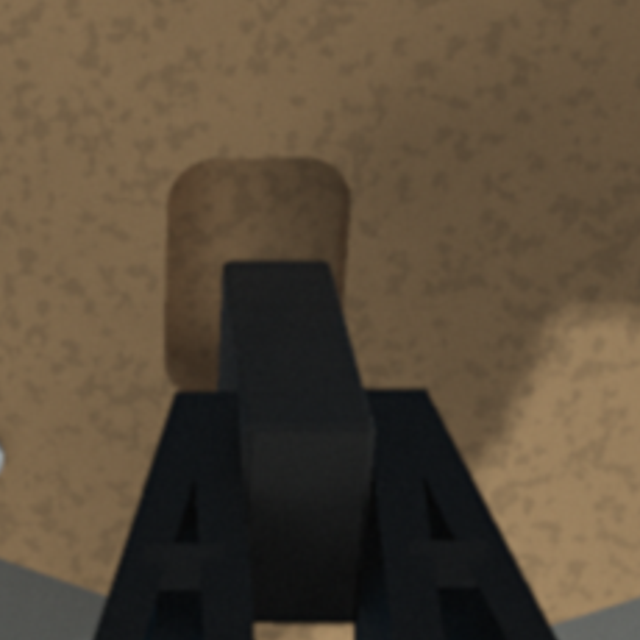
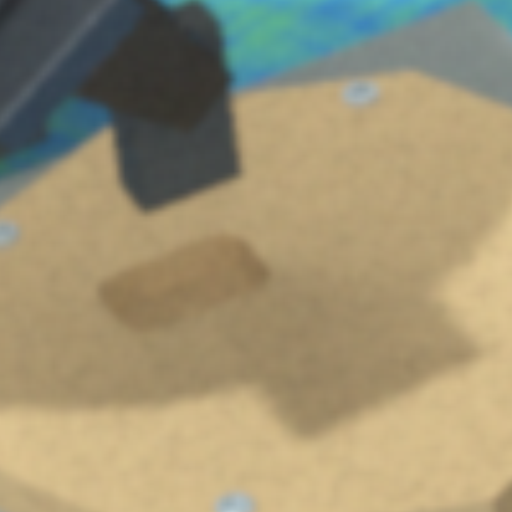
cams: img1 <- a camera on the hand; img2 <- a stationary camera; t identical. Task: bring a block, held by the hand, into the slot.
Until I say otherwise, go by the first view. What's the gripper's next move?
It's lined up and straight, so slide it straight in.
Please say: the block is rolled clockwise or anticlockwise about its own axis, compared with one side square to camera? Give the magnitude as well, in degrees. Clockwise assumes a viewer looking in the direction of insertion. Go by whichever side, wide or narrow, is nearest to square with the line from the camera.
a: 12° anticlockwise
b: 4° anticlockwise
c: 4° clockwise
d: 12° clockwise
d
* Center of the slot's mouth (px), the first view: (255, 283)
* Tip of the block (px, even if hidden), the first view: (271, 349)
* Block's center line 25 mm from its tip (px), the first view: (301, 516)
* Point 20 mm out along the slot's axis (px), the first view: (274, 390)
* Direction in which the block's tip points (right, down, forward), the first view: [0.03, -0.51, 0.86]
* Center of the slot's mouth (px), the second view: (184, 282)
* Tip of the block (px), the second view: (181, 183)
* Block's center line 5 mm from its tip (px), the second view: (177, 154)
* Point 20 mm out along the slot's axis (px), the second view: (167, 168)
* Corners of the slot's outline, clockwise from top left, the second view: (87, 284), (231, 226), (280, 280), (135, 339)
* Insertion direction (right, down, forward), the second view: [0.00, 0.84, 0.54]
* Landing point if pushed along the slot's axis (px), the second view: (195, 277)
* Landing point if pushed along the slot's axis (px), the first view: (255, 264)
